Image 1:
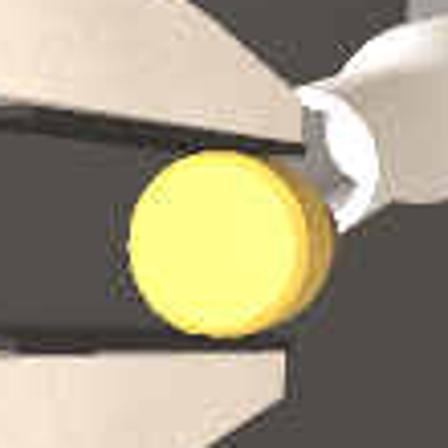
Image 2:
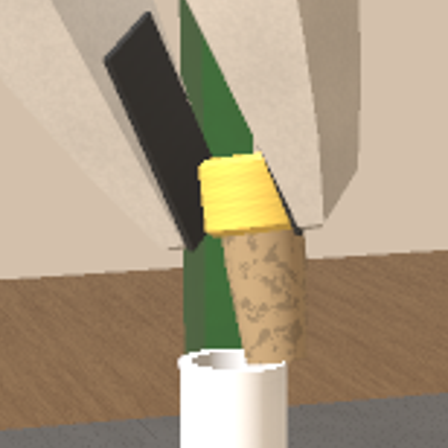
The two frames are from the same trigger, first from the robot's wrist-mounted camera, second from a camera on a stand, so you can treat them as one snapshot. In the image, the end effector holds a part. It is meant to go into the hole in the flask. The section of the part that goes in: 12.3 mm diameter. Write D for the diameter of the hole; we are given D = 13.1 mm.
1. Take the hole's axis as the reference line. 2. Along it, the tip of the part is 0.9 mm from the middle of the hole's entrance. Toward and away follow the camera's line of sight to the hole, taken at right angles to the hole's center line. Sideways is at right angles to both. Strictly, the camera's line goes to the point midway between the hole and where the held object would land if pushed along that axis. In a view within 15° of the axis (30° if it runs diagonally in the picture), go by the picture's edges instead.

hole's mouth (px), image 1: (303, 165)
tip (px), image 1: (298, 236)
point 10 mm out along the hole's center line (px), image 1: (274, 178)
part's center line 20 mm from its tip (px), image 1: (249, 242)
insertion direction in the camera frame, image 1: [0.27, -0.20, 0.94]
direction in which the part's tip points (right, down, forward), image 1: [0.20, -0.05, 0.98]
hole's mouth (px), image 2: (232, 360)
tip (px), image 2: (276, 360)
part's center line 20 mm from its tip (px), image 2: (262, 230)
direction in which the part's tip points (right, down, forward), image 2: [0.12, 0.99, 0.11]
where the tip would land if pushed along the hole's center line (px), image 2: (276, 365)
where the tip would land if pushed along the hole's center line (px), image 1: (301, 235)
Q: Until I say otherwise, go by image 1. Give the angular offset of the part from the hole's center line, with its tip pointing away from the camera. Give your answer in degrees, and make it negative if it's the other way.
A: +7.1
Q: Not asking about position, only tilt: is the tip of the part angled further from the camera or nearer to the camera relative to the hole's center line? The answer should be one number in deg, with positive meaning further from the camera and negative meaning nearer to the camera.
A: +7.1
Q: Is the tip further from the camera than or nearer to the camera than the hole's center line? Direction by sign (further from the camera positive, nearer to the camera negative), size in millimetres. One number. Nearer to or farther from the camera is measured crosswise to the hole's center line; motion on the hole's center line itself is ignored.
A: +3.9
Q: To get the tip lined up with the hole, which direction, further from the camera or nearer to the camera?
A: nearer
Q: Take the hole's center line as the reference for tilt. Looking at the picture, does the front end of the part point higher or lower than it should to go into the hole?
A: lower
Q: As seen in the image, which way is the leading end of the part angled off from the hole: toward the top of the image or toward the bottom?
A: bottom
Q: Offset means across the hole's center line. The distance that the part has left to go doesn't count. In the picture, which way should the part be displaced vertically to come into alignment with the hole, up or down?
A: Up
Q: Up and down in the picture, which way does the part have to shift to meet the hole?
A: Up
